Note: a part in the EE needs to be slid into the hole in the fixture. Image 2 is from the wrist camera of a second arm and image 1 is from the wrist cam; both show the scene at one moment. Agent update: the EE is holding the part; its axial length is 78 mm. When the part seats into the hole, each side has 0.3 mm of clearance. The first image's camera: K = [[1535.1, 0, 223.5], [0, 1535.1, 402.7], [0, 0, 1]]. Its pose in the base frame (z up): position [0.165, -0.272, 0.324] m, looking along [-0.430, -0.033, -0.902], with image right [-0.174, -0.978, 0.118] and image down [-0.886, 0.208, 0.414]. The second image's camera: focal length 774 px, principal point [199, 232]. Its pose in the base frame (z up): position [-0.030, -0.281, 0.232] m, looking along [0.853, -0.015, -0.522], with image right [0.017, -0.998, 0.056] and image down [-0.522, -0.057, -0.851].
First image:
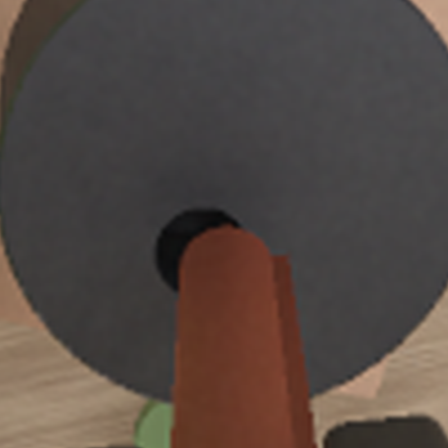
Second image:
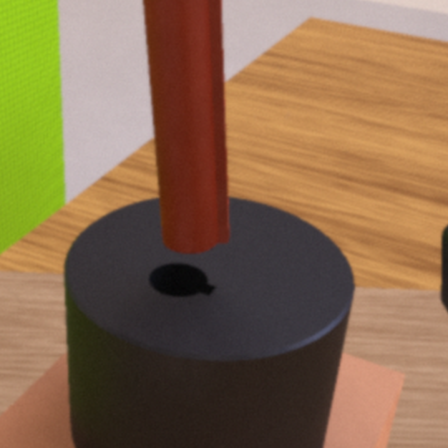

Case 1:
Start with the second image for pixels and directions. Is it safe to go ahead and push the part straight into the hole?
Not yet. Tilt the part's rear end 6° to the right and 2° toward the viewer, pivoting on its tip. Roll it 22° clockwise, as seen from its rear end. Move the part 2.2 mm to the left. Then slide it straight in.
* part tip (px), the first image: [227, 271]
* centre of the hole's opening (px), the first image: [202, 253]
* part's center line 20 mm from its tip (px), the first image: [229, 331]
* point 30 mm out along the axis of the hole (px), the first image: [231, 344]
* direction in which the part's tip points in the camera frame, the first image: [-0.01, -0.40, 0.92]
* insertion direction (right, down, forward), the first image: [-0.12, -0.41, 0.90]
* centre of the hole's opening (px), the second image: [178, 279]
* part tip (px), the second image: [191, 240]
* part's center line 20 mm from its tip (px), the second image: [185, 146]
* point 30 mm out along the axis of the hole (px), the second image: [185, 145]
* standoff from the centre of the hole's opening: 9.3 mm
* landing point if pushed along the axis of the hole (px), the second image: [189, 278]
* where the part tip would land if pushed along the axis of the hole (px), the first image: [218, 246]
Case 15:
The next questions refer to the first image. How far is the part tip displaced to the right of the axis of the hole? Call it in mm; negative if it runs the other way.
2.2
